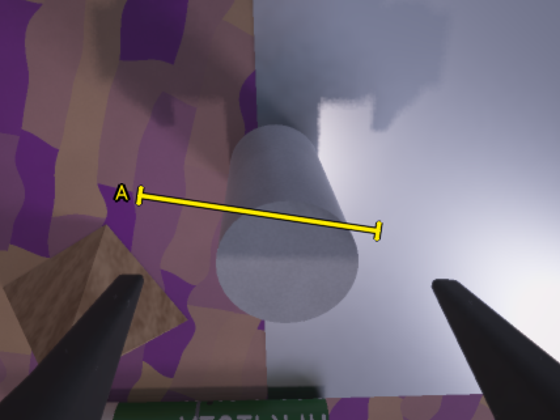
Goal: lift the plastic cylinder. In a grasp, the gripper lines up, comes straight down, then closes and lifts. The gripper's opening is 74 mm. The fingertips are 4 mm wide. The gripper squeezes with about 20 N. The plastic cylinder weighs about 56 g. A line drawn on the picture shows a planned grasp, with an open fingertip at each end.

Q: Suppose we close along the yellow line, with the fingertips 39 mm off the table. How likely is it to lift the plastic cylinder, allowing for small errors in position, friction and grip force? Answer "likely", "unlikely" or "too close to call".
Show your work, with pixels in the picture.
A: Open fingertips: (139, 195) and (378, 231)
Way in: clear.
The fingers overlap it by 23 mm from their tips.
Width at the pads: 35 mm
Once gripped, the pads press on it head-on.
Weight: about 56 g
Center of mass: (279, 204), 0 mm horizontally from the middle of where it's gripped
The pads can hold that.
Answer: likely
